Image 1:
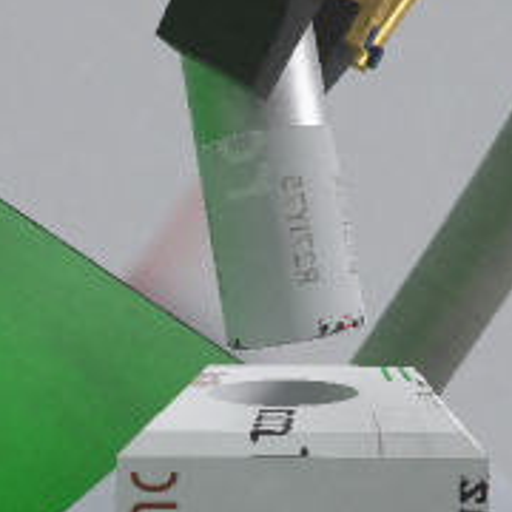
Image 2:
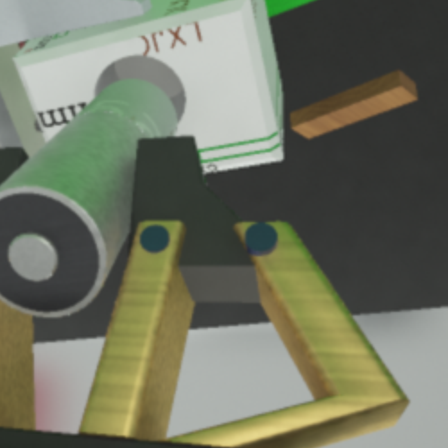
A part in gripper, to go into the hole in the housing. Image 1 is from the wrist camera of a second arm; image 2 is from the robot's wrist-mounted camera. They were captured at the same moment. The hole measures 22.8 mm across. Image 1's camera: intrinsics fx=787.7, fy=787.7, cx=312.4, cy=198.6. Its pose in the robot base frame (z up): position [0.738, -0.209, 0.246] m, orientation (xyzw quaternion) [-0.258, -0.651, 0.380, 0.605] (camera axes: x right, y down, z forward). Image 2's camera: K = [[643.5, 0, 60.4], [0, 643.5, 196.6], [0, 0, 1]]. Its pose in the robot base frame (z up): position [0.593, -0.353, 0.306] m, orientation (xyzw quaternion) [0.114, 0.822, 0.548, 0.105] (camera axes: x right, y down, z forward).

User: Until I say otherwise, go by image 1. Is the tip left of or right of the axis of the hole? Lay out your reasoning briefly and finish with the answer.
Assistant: Tip at (297,336), hole at (283,391)
Gap along the axis ≈ 8.2 mm
Pushed straight in, it lands at (297,392)
Its miss has a component of 14.4 px right
Scale that way ≈ 6.7 px/mm
Offset = 14.4 / 6.7 = 2.1 mm
Answer: right

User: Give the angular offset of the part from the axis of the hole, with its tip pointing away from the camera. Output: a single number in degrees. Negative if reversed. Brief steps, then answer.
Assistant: If it were straight, the part would be seen about 84° from end-on
It's seen about 86° from end-on
Its rear end leans 86 - 84 = 2° farther from the camera, so its tip points closer to the camera
Answer: -2
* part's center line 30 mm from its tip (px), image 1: (264,141)
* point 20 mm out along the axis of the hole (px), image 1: (284,257)
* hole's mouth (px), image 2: (139,99)
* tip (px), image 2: (133,122)
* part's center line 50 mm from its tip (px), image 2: (74,201)
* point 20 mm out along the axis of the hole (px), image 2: (123,136)
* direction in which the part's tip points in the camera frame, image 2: [0.30, -0.37, 0.88]
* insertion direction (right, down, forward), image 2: [0.27, -0.53, 0.80]
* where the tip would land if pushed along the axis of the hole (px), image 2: (139,107)

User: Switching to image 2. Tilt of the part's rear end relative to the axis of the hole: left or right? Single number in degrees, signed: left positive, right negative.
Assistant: 5

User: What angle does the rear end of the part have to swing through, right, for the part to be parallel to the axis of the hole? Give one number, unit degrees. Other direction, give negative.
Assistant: 5
